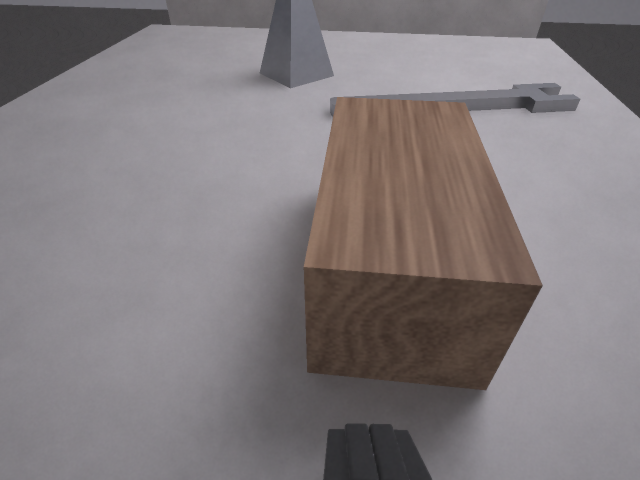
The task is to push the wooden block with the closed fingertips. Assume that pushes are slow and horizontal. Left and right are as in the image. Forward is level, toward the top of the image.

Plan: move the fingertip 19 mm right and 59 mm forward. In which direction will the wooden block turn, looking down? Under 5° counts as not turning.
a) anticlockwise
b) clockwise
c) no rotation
c

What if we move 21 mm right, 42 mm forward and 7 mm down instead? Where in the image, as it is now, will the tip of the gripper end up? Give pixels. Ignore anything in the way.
(422, 320)

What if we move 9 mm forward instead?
(364, 416)

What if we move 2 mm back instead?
(368, 467)

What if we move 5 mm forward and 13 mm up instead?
(371, 405)

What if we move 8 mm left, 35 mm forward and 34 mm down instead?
(325, 387)
